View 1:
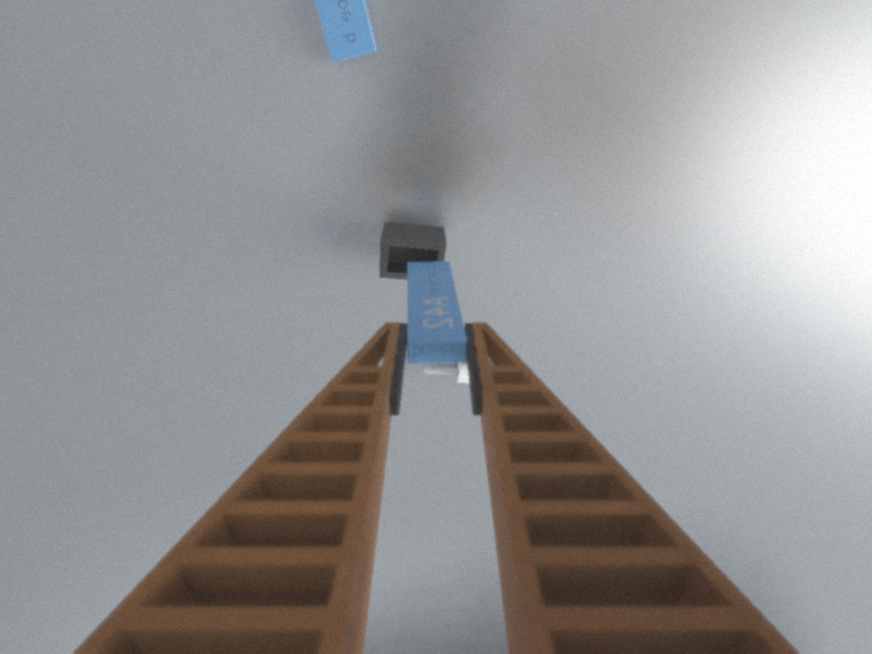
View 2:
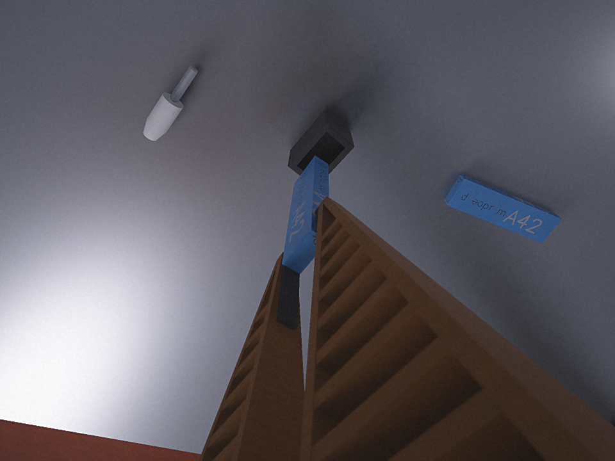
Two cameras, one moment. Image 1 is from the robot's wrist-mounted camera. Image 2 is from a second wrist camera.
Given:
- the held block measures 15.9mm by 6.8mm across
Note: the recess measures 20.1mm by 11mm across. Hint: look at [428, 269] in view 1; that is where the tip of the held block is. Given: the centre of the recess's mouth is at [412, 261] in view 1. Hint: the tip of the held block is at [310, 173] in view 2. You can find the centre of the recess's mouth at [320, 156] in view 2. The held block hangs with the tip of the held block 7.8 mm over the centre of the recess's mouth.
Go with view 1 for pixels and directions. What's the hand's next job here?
Turn the held block 6° clockwise, as seen from its tail end. Shift the held block 6.4 mm to the left. Then guide it straight in.
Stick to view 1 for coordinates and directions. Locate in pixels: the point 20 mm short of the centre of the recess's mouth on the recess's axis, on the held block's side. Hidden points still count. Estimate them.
[411, 280]
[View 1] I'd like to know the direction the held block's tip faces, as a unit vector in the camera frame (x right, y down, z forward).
[-0.05, -0.49, 0.87]
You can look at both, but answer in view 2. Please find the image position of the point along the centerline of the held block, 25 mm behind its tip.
[309, 200]
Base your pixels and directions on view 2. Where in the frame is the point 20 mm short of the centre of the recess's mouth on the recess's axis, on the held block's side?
[321, 174]
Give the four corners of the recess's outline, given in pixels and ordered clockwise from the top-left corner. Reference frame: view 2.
[326, 131], [345, 147], [315, 180], [296, 165]
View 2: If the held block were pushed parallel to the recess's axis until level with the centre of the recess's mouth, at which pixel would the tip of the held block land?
[311, 167]
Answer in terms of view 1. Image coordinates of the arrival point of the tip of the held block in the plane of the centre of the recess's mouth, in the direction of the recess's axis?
[428, 262]
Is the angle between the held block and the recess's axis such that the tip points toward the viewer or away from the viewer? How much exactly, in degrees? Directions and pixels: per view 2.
1° toward
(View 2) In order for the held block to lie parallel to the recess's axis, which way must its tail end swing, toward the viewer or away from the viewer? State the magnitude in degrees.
1° toward
